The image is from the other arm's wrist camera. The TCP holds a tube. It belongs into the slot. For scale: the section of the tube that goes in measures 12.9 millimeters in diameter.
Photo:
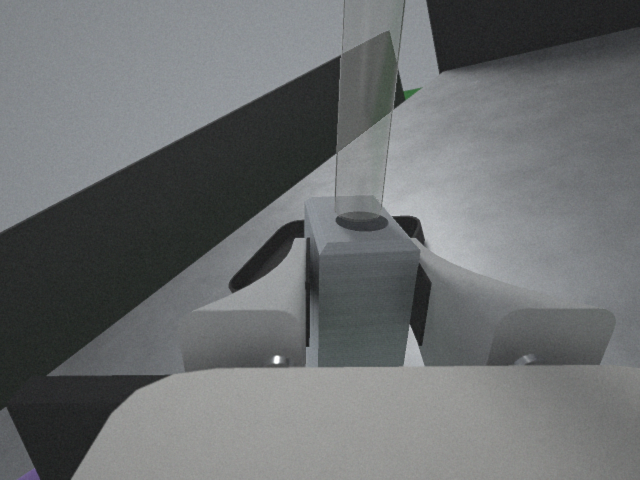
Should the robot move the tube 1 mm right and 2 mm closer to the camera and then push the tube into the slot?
No. Swing the tube's tail end 2 deg farther from the camera, pivoting on its tip. Then make that move, and push it straight in.
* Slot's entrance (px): (361, 220)
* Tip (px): (357, 213)
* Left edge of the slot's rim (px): (335, 219)
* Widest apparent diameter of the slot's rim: 53 px
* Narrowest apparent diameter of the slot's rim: 20 px
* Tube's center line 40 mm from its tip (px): (370, 45)
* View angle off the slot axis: 68 deg
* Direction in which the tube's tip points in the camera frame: [-0.02, 0.89, 0.46]
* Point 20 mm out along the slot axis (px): (366, 145)
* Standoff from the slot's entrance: 1 mm
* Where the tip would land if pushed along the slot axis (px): (357, 218)
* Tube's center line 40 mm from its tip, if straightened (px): (367, 45)
